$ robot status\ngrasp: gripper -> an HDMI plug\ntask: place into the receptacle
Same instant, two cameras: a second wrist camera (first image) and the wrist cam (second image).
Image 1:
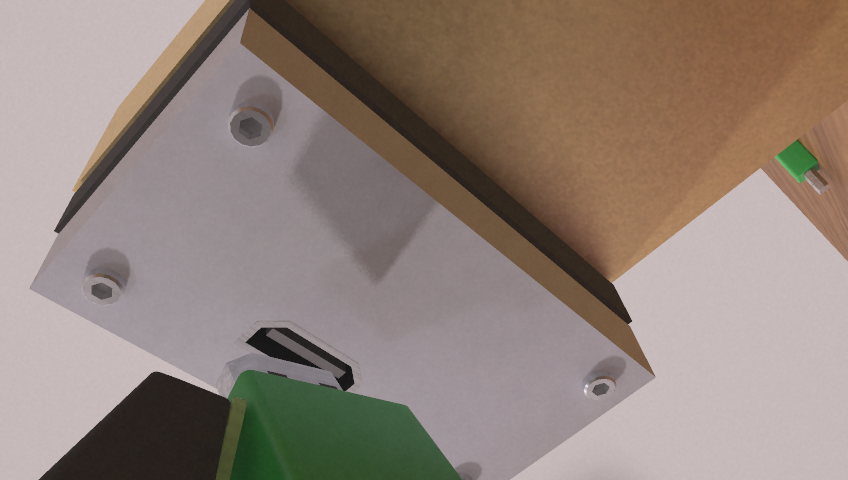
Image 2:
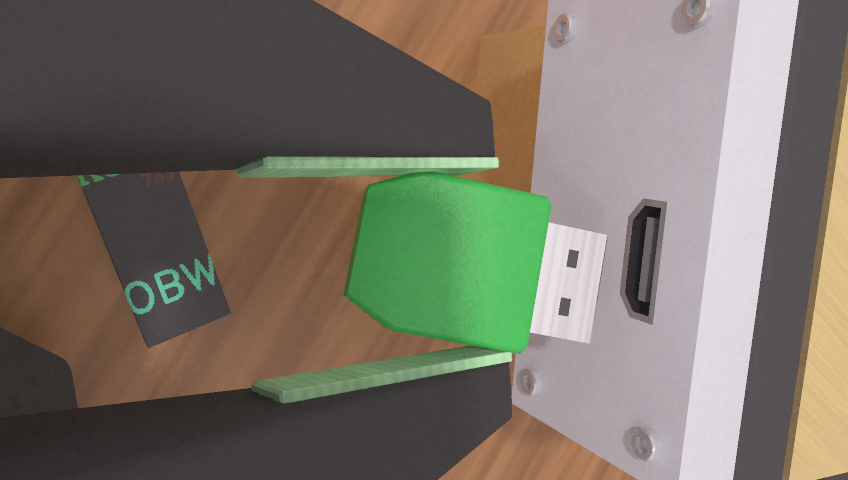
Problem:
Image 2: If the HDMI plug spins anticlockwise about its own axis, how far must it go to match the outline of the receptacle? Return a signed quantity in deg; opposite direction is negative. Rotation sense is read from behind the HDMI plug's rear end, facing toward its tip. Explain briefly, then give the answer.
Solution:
Across its tip, its midline runs from (584, 342) to (601, 236)
Matched to the receptacle, that would run from (580, 341) to (605, 236)
So it's rolled about 11° anticlockwise
Final answer: -11
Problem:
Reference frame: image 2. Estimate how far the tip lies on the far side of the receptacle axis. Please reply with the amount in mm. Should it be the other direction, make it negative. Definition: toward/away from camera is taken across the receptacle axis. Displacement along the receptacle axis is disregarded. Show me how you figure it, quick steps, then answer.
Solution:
Image 2: tip at (593, 289), receptacle at (641, 259)
Image 1: tip at (283, 378), receptacle at (306, 358)
Let g be the gap along the axis, d the offset away from image 2's camera, and s the offset downward in image 2
s ≈ 3.7 mm
In image 2 it looks 6.2 mm out along the axis: 0.71 g + 0.7 d - 0.02 s = 6.2
In image 1 it looks 2.1 mm out along the axis: 0.69 g - 0.65 d - 0.32 s = 2.1
Solving: g = 6.8 mm, d = 2.1 mm
Final answer: 2.1
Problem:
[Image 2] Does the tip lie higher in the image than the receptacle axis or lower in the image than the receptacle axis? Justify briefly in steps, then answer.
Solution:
Tip at (593, 289), receptacle at (641, 259)
Gap along the axis ≈ 6.8 mm
Pushed straight in, it lands at (631, 287)
Its miss has a component of 27.8 px toward the bottom of the picture
Scale that way ≈ 7.52 px/mm
Offset = 27.8 / 7.52 = 3.7 mm
Final answer: Lower
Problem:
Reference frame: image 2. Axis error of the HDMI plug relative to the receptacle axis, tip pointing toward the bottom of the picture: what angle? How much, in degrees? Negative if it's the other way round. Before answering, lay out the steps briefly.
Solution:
Tip at (593, 289)
30 mm back along its center line: (366, 243)
If it were straight, that would be at (383, 297)
The difference has a component of 55.6 px toward the top of the picture
At about 8.55 px/mm, that's 55.6 / 8.55 = 6.5 mm
Its rear end leans asin(6.5 / 30) = 13° that way, so its tip points toward the bottom of the picture
Final answer: 13
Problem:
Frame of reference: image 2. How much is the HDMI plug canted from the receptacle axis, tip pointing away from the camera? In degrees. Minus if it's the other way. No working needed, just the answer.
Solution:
-18
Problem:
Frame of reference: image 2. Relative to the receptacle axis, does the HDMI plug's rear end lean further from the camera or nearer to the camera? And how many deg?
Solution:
18° further
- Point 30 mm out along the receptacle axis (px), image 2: (444, 262)
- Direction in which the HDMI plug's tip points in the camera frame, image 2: [0.97, 0.20, 0.16]
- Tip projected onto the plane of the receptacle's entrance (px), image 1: (286, 337)
